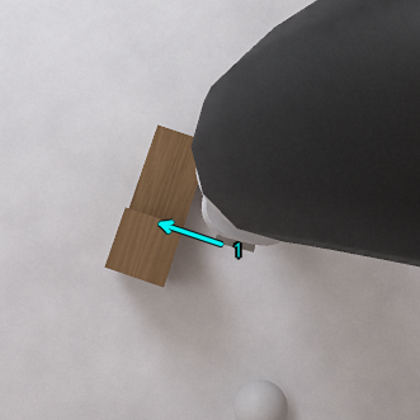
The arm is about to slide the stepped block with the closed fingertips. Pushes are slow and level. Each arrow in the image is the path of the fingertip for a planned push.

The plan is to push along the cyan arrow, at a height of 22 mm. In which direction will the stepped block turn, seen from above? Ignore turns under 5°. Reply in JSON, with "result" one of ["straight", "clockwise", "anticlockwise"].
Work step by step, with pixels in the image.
The push goes from (221, 244) to (160, 223).
In the image, it goes mostly left.
The center of mass is at (155, 220).
The push's line passes through the center of mass.
Pushing left, through the center of mass, slides it with almost no turn.
Answer: {"result": "straight"}
